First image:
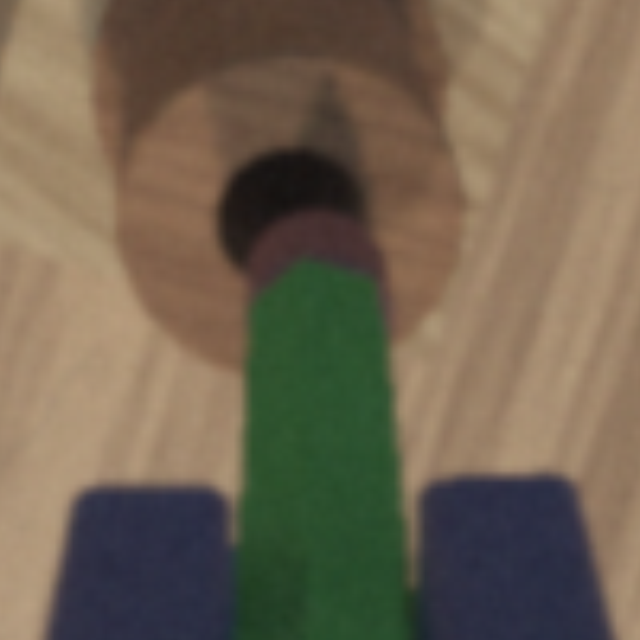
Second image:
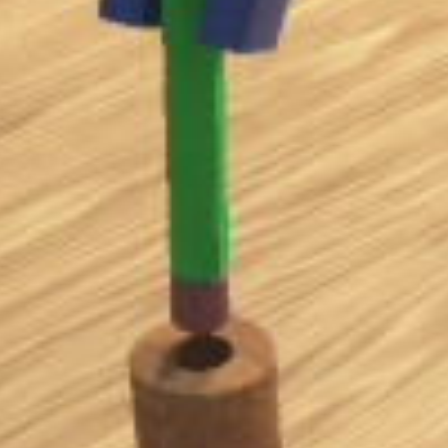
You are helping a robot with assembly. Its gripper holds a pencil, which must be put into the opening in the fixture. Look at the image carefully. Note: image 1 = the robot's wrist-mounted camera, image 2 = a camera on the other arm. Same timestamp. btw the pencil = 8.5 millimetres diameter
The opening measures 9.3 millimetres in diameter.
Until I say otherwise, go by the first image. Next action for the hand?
Swing the pencil's rear end 3 degrees to the right, pivoting on its leading end. Move the pencil 1.0 mm to the left and 2.6 mm toward the viewer. Then slide it straight in.
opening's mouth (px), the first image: (290, 220)
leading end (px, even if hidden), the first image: (317, 274)
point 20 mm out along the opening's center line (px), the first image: (308, 325)
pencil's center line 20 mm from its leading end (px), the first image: (321, 390)
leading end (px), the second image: (200, 322)
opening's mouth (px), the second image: (202, 352)
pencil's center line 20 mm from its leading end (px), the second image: (197, 206)
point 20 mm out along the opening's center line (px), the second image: (193, 236)
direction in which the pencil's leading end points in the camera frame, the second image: [-0.05, 0.87, 0.50]
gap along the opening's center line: 3.4 mm
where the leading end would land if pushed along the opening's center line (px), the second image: (202, 341)
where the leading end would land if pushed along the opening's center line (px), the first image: (314, 257)
